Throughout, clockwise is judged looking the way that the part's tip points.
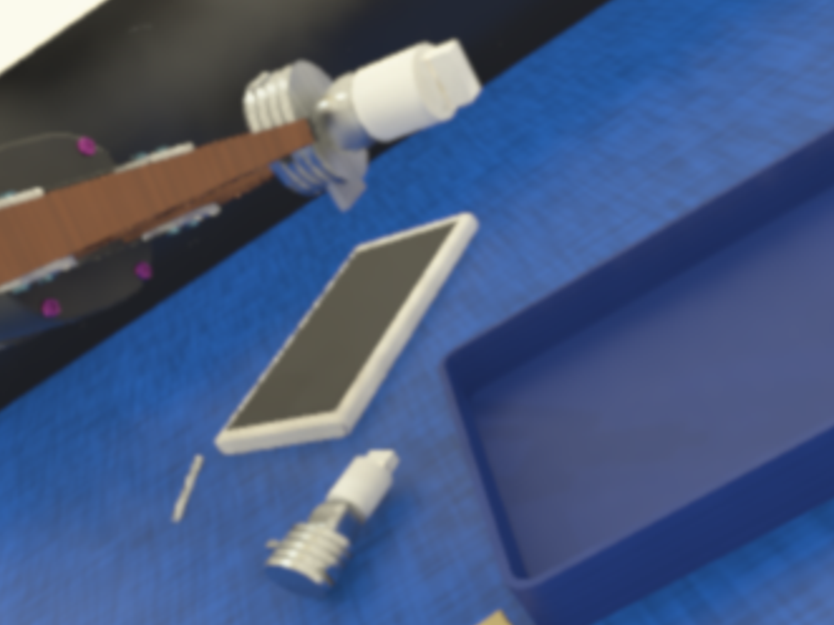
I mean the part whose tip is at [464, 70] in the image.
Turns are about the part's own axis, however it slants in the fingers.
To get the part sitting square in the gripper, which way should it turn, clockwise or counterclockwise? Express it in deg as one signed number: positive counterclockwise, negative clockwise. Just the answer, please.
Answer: 19

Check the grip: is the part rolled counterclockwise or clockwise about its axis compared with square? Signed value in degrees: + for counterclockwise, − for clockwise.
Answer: -19
